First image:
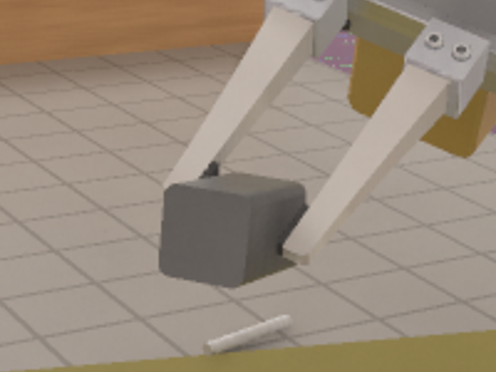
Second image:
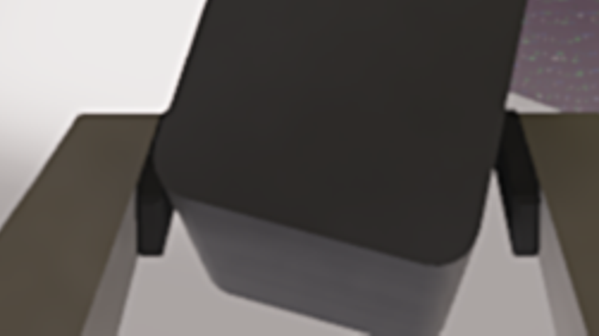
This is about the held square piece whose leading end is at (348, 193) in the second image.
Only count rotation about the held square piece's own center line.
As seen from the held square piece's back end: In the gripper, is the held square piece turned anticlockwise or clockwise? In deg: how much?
15° clockwise
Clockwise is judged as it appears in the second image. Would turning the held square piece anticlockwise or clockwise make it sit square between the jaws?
Anticlockwise
